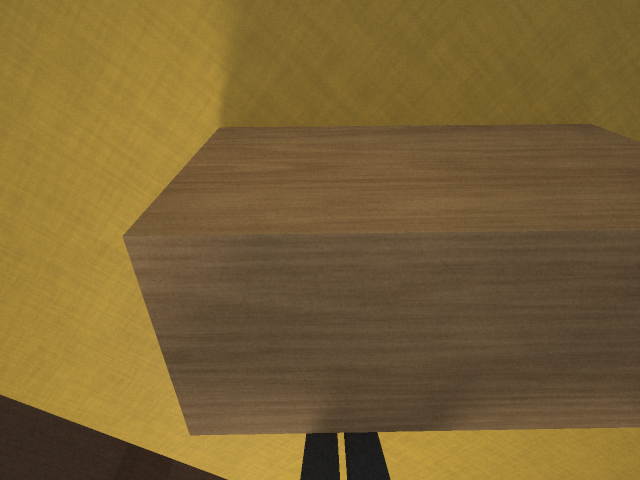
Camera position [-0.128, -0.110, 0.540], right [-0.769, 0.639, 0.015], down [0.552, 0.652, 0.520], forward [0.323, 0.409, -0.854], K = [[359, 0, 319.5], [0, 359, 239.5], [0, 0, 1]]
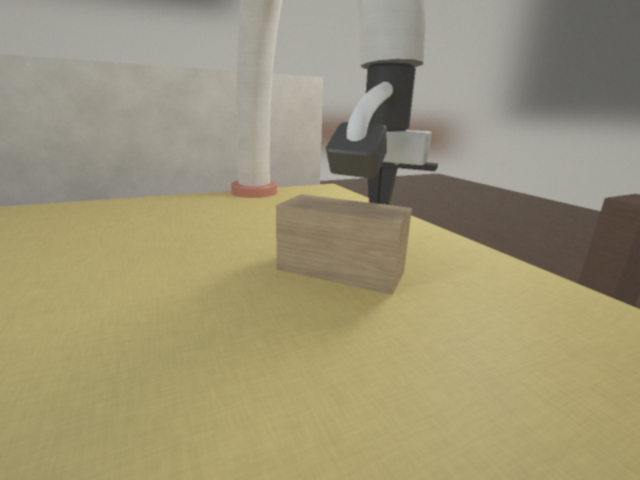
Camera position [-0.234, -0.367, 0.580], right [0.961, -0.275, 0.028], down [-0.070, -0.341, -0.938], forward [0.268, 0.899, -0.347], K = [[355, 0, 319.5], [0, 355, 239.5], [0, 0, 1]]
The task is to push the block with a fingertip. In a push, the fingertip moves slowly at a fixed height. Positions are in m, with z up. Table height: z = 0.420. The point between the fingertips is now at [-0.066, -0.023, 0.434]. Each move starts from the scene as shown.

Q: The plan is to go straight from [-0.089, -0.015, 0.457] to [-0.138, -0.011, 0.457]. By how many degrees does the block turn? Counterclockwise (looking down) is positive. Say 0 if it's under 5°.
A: 17

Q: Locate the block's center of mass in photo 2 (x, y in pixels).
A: [342, 239]

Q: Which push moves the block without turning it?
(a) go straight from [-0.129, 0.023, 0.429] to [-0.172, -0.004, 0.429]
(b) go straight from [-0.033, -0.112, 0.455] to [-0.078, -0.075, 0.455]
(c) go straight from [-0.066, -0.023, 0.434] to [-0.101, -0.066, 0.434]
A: (b)

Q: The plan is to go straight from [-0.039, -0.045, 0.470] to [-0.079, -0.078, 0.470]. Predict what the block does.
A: It slides, and turns clockwise by about 25° (seen from above).

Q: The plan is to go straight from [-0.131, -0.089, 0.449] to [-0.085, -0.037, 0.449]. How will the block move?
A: It slides, and turns counterclockwise by about 35° (seen from above).

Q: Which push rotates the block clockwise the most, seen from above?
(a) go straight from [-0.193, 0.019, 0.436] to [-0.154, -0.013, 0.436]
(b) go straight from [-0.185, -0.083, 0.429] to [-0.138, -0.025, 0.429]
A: (b)
